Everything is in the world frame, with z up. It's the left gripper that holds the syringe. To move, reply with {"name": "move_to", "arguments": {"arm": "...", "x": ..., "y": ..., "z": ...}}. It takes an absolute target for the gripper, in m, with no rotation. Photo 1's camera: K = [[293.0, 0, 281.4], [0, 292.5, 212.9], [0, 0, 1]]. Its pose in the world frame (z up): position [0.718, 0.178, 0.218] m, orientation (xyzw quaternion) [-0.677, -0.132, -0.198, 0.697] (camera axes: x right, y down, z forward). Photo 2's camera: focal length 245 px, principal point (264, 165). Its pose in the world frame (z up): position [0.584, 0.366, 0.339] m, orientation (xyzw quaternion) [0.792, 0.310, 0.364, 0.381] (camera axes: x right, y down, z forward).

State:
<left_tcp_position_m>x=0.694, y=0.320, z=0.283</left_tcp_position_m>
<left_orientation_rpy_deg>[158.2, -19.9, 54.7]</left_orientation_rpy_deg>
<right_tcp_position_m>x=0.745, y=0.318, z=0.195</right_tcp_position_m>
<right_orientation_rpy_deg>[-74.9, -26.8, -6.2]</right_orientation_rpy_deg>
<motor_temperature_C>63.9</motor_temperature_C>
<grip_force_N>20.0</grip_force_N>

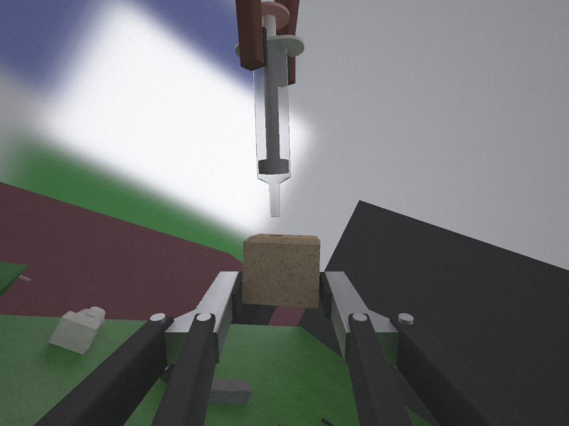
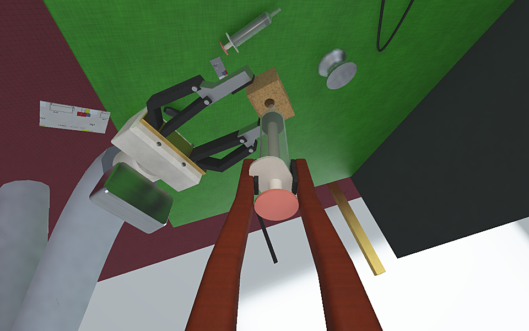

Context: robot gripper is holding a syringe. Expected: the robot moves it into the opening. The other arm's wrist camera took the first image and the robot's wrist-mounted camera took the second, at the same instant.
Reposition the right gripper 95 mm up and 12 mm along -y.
{"name": "move_to", "arguments": {"arm": "right", "x": 0.745, "y": 0.306, "z": 0.290}}

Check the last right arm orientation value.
[-74.9, -26.8, -6.2]
